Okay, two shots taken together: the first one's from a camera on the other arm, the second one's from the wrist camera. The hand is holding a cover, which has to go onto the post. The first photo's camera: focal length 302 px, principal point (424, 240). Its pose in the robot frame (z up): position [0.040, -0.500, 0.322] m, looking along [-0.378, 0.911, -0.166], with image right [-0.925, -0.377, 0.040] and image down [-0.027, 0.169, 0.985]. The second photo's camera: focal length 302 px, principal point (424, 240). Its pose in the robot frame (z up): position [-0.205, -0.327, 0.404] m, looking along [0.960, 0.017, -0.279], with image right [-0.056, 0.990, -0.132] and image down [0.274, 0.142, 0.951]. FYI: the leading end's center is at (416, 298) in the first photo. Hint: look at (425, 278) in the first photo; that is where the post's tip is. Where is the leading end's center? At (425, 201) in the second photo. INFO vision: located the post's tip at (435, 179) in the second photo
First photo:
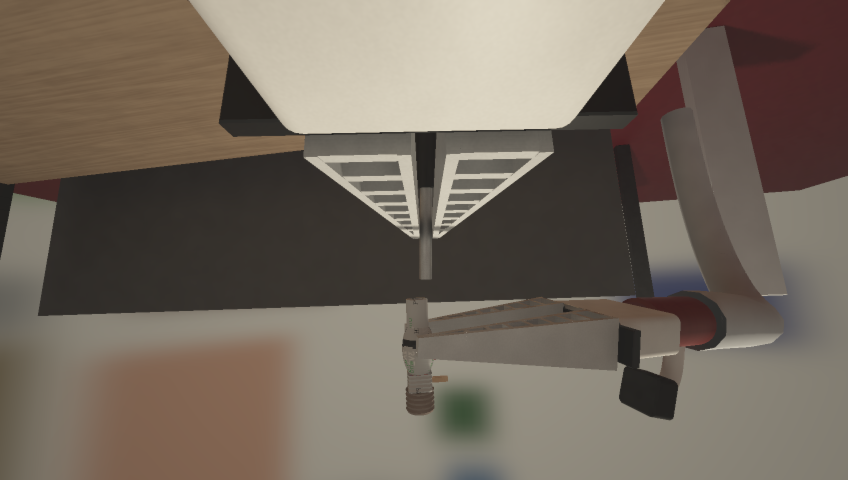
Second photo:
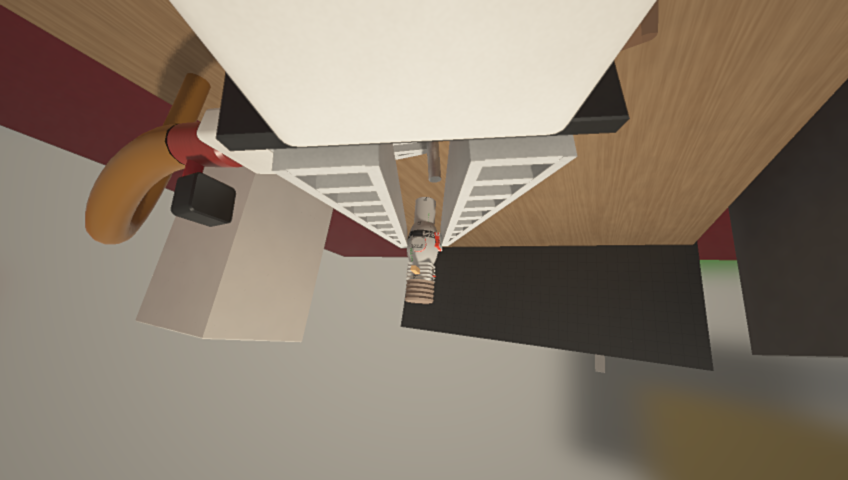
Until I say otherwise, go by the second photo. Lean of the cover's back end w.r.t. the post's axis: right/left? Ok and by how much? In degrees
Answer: 7° left
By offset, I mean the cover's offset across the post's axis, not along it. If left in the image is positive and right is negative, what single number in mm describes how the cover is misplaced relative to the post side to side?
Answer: +6.7 mm
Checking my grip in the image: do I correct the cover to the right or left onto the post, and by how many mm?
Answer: Right, 6.7 mm
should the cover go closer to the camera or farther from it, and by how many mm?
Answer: closer to the camera, 7.7 mm
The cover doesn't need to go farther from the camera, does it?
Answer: No, it doesn't.
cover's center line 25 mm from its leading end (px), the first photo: (418, 341)
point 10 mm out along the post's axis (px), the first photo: (425, 294)
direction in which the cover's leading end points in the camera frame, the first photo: [-0.04, -0.99, 0.10]
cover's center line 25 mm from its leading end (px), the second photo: (423, 238)
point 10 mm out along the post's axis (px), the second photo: (436, 194)
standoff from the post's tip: 10.8 mm
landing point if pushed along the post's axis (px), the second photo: (424, 185)
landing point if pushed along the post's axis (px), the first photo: (416, 280)
